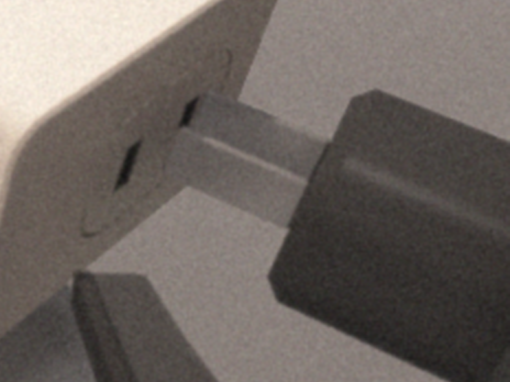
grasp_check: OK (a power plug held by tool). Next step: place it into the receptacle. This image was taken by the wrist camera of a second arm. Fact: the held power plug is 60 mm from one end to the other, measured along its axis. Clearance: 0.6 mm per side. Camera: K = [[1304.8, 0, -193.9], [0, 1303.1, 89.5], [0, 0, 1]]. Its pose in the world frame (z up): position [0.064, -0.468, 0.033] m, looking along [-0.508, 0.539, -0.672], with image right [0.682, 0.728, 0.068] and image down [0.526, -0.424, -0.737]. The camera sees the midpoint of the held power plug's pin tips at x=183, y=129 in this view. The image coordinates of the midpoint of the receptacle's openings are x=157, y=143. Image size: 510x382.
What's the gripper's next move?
Tilt the power plug's rear end 10 degrees toward the bottom of the picture and 11 degrees toward the viewer, pivoting on its tip. Roll it 14 degrees anticlockwise, as seen from its rear end. Shift the power plug 3 mm toward the bottom of the picture and 6 mm away from the viewer. Then push it straight in.
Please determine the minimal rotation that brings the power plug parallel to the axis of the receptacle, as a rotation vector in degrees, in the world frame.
[0, 0, -15]
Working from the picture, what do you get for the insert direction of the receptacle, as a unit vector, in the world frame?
[-1.00, 0.00, 0.00]
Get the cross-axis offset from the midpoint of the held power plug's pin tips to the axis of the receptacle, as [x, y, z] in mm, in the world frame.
[0.0, 2.0, -6.4]
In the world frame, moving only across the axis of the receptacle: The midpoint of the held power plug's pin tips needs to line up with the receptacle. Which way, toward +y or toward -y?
+y
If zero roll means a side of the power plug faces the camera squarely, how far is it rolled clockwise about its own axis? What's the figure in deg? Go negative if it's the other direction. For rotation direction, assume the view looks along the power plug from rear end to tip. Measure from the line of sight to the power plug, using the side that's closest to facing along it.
-26
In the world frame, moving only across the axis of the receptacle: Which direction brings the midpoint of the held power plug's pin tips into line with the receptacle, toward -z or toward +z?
-z
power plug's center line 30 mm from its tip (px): x=430, y=236
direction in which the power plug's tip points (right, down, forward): [-0.85, -0.40, 0.35]
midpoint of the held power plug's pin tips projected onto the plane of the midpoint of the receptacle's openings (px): x=160, y=114
